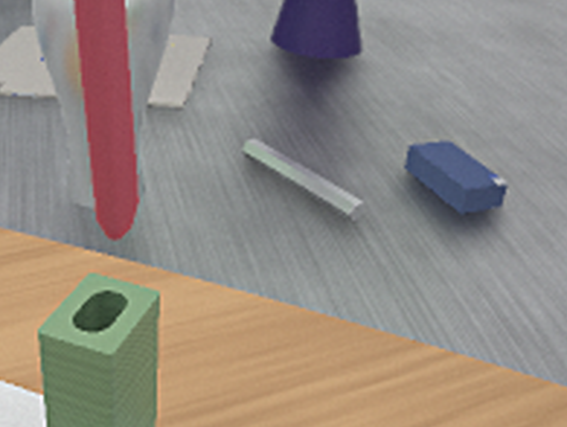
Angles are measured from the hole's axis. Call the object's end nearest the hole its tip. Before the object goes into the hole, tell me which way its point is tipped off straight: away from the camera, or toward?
Away
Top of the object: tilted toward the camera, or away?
Toward
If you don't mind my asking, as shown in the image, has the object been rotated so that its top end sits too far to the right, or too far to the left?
Its top end sits 4° too far to the left.
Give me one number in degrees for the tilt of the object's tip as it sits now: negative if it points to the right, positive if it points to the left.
-4°
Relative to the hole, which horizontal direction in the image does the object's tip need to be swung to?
Left
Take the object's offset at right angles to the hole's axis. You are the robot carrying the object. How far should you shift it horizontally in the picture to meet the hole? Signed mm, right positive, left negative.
-3.3 mm
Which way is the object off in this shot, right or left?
It's off to the right.
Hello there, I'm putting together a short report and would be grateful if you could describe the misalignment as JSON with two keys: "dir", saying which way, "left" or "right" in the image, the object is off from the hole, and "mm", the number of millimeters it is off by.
{"dir": "right", "mm": 3.3}
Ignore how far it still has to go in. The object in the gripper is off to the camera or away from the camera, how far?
Away from the camera, 6.8 mm.
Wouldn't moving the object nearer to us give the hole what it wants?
Yes
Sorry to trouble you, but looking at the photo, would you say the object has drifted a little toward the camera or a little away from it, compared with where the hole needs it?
away
